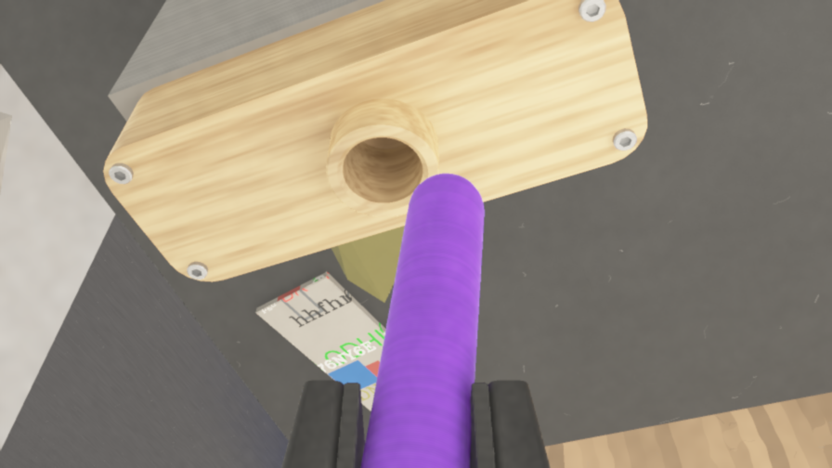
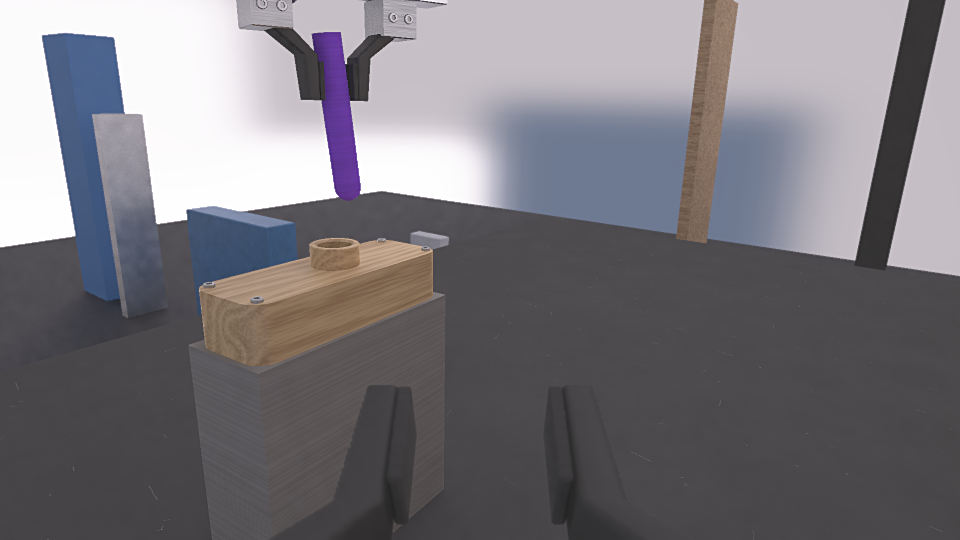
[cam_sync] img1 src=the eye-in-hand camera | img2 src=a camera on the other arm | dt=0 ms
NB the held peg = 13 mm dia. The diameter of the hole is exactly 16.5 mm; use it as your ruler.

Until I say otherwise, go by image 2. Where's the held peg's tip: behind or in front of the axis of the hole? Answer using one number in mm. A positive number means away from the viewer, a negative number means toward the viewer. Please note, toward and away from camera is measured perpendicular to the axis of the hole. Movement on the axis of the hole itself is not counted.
14.0
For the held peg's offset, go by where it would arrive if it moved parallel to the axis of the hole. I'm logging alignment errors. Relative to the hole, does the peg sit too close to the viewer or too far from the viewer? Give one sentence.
It sits too far from the viewer.
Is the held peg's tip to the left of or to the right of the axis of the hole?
right
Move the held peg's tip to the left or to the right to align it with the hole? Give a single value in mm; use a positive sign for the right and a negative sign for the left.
-7.9
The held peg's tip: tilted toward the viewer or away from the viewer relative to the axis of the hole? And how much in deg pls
2 degrees away
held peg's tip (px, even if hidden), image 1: (448, 189)
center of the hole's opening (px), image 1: (382, 174)
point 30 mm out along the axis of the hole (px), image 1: (376, 275)
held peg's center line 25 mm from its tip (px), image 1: (437, 287)
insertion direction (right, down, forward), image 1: [0.00, -0.65, 0.76]
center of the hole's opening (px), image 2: (334, 243)
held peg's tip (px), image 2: (349, 200)
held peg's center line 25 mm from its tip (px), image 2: (342, 148)
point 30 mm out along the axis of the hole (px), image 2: (331, 180)
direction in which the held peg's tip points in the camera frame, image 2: [0.06, 0.94, 0.33]
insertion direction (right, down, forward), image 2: [-0.02, 0.96, 0.28]
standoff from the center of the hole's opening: 18.2 mm
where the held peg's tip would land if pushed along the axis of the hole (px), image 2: (350, 236)
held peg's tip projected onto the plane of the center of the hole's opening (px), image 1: (445, 133)
